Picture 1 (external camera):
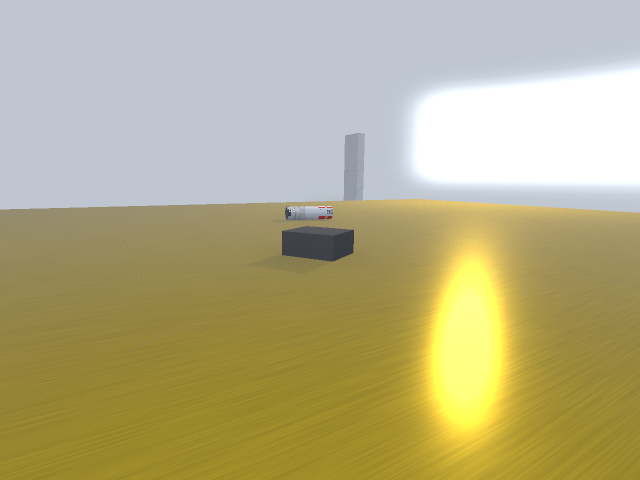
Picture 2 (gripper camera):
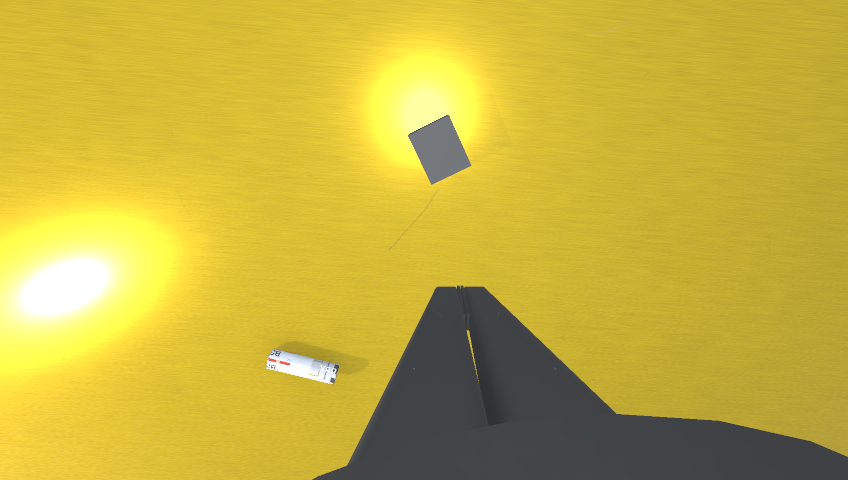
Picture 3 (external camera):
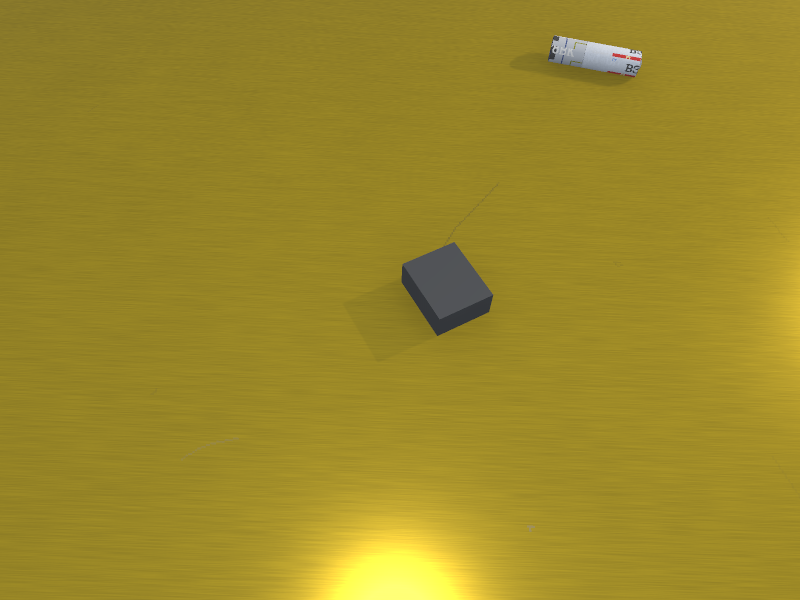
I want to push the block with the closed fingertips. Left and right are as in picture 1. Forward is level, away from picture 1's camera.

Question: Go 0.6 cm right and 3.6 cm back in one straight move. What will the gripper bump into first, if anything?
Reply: Nothing
